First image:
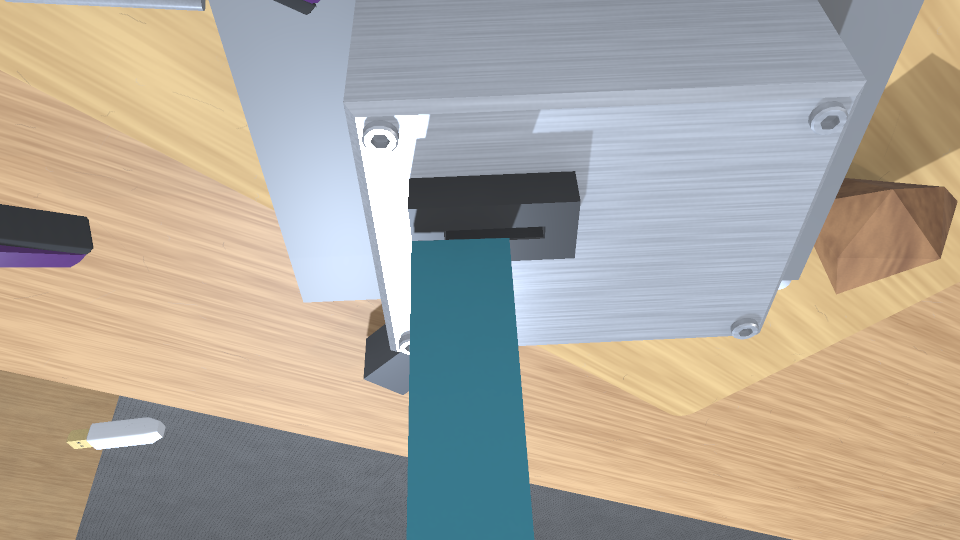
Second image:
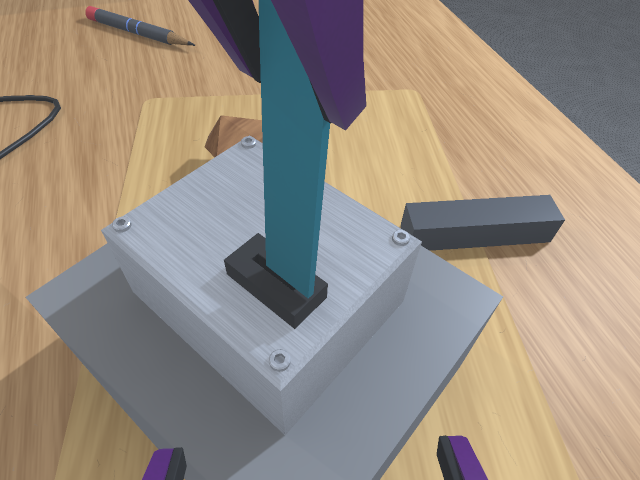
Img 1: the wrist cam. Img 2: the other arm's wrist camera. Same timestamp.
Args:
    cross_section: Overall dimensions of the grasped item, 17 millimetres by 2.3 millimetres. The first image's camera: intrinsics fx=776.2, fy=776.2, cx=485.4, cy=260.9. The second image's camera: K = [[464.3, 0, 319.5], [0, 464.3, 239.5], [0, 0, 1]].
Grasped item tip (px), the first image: (460, 242)
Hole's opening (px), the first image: (494, 234)
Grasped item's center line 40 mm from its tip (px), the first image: (467, 459)
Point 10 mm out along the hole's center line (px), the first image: (497, 278)
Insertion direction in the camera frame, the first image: [-0.05, -0.75, 0.66]
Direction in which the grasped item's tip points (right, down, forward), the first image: [-0.05, -0.79, 0.61]
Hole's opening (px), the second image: (275, 271)
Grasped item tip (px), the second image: (289, 279)
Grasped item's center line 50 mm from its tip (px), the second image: (293, 137)
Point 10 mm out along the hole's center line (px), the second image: (273, 251)
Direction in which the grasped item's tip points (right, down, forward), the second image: [-0.07, 0.67, 0.74]
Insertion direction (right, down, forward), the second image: [-0.03, 0.63, 0.77]
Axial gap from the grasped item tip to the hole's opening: 2 mm
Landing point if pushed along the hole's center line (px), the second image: (289, 283)
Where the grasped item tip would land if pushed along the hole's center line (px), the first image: (460, 235)
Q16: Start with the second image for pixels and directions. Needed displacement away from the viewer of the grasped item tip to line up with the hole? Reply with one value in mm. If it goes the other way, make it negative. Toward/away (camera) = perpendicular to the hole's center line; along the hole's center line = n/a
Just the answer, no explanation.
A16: 5
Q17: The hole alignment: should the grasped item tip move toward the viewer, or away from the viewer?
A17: Away
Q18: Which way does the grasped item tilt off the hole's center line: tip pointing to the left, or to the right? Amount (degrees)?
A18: Left, 2.6°
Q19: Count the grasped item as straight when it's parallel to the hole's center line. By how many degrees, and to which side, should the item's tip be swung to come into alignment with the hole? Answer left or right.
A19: 2.6 degrees, right
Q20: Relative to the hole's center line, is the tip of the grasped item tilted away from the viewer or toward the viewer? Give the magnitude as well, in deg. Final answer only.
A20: Toward, 2.4°
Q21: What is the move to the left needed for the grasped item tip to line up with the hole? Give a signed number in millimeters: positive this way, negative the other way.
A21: 4
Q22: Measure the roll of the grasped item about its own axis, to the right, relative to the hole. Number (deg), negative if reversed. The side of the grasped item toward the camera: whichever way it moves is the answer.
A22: -1.1
